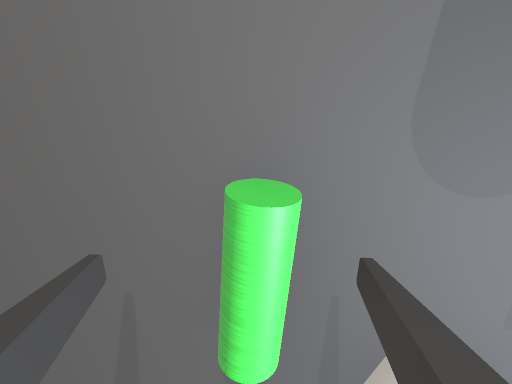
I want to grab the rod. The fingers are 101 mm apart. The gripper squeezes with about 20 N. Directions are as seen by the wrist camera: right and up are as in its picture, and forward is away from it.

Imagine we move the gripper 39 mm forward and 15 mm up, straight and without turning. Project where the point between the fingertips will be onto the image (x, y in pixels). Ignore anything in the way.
(237, 220)

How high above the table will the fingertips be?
-16 mm

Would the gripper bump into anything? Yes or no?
Yes
